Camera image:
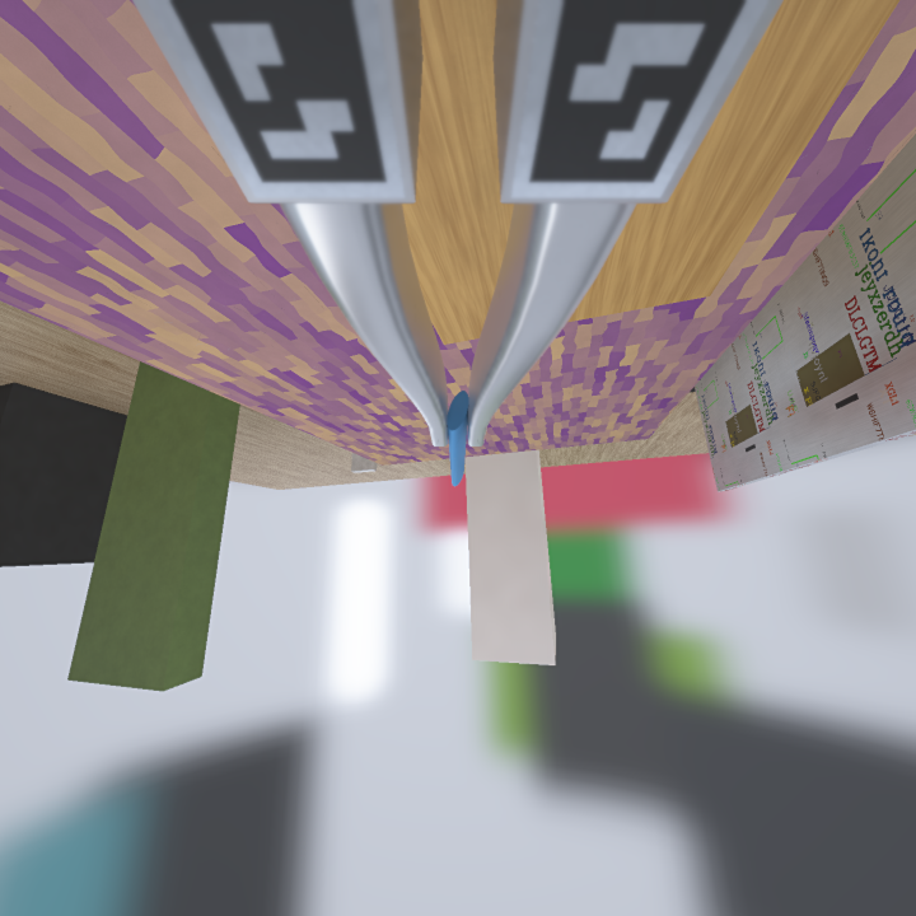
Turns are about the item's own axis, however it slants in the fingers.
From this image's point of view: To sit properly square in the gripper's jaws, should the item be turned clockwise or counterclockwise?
Counterclockwise
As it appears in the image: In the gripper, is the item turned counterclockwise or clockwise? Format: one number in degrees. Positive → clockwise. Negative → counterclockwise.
17
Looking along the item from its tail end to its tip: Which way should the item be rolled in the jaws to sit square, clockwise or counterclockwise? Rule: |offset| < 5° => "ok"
Counterclockwise
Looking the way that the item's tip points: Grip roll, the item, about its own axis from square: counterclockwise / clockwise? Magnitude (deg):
17° clockwise
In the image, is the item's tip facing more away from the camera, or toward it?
Away
